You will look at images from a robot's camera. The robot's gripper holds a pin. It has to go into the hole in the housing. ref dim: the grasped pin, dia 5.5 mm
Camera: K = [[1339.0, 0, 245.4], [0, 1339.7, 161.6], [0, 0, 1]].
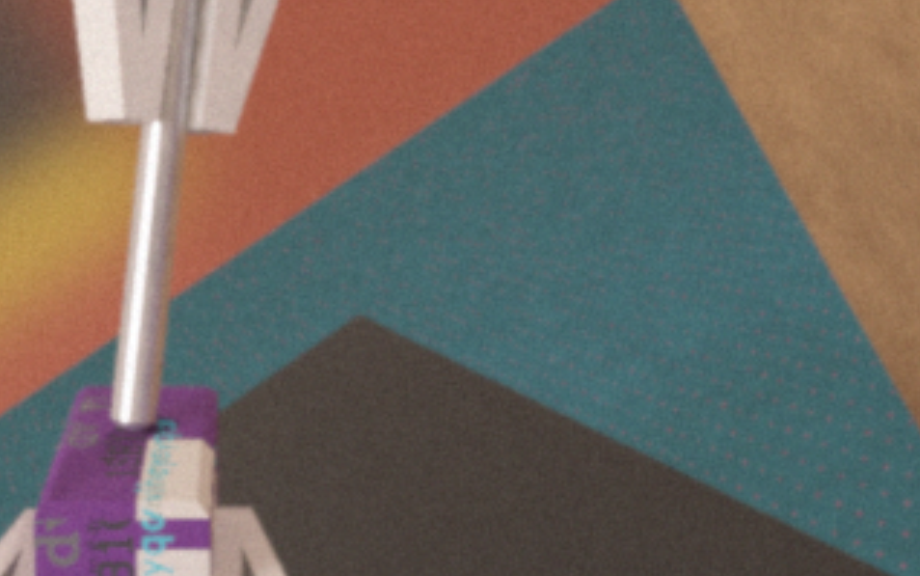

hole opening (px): (155, 424)
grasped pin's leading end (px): (132, 427)
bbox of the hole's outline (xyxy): [131, 415, 179, 433]
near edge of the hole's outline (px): (155, 433)
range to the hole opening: 16.7 cm
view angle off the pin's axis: 81 degrees
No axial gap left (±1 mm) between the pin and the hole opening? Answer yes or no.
yes
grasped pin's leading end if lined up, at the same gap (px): (155, 420)
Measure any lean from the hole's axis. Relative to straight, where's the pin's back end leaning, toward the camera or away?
It's leaning away from the camera.
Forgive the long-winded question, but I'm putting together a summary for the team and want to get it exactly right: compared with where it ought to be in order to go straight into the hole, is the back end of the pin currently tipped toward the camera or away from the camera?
Away
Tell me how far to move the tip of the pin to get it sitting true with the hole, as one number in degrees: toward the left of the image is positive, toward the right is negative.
-7°
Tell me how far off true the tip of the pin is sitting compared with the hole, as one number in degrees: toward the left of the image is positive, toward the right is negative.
7°
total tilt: 15 degrees
